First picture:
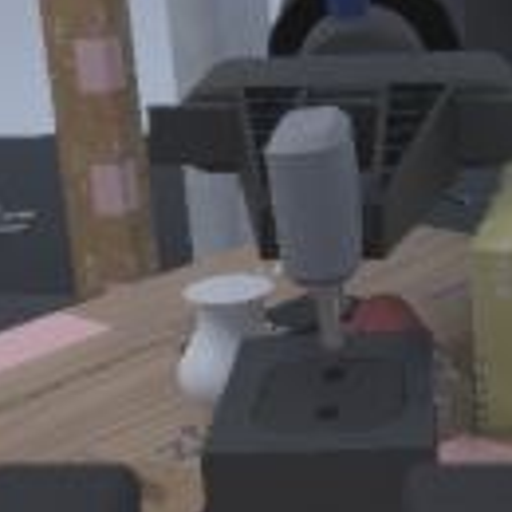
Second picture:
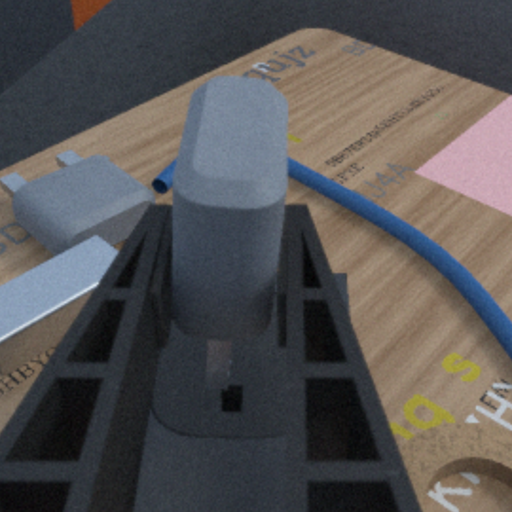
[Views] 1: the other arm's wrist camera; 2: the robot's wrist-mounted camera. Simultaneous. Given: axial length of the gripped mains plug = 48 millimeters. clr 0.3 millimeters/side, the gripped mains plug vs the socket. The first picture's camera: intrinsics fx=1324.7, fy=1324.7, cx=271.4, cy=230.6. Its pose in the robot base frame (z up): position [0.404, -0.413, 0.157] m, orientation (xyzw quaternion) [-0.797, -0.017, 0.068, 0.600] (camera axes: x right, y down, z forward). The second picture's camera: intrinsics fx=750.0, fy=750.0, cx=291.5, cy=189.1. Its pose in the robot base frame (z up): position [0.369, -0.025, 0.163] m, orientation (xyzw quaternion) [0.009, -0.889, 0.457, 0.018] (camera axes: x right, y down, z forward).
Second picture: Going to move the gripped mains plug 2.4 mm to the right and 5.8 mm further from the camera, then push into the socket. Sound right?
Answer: No. Tilt the gripped mains plug's tail end 3° to the left, pivoting on its leading end. Then make that move, and guide it straight in.
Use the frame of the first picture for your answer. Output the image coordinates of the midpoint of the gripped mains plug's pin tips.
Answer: (336, 328)
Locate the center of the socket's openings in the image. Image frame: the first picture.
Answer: (330, 393)
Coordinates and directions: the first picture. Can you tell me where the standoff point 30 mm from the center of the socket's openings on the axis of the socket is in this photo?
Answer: (320, 267)
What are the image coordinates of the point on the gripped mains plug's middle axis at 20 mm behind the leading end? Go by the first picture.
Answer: (324, 244)
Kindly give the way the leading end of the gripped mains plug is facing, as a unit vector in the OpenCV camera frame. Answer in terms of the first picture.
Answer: [0.15, 0.96, 0.26]
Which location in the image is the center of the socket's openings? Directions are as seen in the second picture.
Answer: (234, 356)
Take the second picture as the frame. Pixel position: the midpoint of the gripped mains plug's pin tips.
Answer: (222, 332)
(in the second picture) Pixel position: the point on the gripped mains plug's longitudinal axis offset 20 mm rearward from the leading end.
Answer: (227, 256)
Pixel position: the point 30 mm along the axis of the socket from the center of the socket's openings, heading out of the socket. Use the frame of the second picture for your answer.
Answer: (234, 249)
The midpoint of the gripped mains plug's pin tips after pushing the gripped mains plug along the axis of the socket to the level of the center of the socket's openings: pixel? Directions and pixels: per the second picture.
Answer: (223, 378)
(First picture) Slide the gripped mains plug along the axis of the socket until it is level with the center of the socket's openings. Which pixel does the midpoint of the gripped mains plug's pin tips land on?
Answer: (340, 382)
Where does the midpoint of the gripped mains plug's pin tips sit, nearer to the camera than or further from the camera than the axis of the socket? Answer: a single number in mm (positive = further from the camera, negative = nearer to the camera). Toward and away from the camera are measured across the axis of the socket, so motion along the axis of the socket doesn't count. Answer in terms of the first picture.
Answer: 5.7
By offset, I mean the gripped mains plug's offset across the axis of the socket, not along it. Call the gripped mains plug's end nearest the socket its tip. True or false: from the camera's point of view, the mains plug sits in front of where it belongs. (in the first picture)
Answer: False
